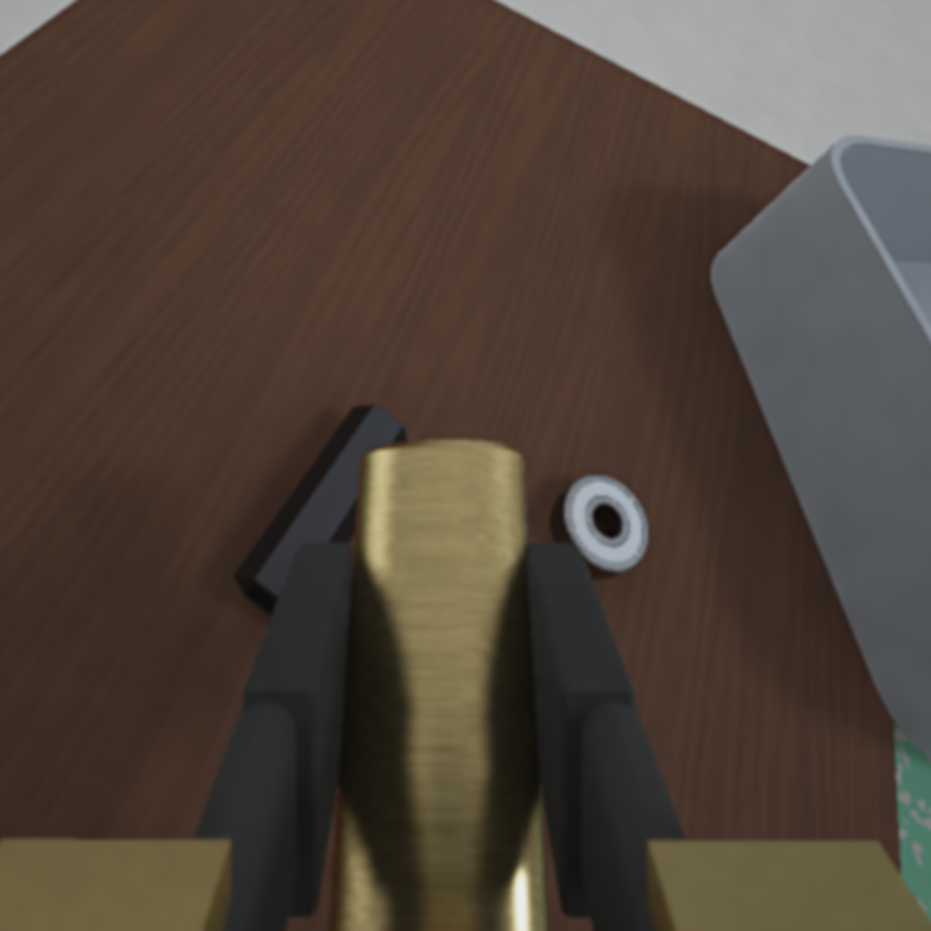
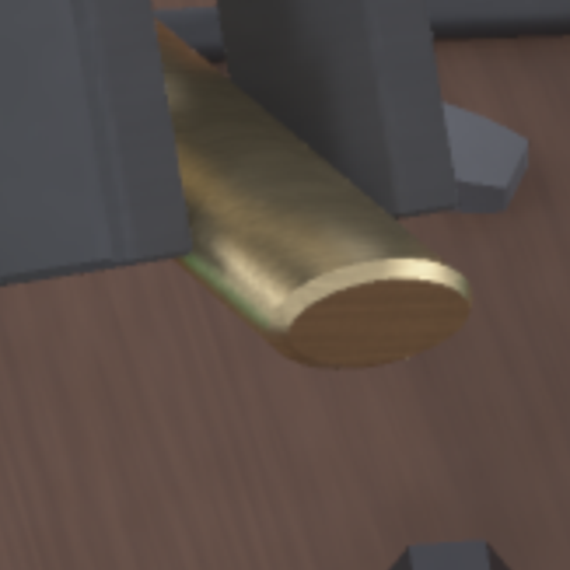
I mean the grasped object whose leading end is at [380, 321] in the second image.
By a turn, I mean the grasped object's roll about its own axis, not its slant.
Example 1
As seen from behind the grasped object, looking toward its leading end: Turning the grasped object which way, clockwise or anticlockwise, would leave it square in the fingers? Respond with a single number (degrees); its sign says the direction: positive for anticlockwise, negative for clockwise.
-6
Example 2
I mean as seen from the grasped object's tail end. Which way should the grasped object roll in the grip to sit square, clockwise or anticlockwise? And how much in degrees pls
clockwise, 6 degrees
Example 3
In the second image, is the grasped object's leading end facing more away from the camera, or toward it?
toward
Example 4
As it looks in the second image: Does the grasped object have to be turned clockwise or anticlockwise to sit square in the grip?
anticlockwise
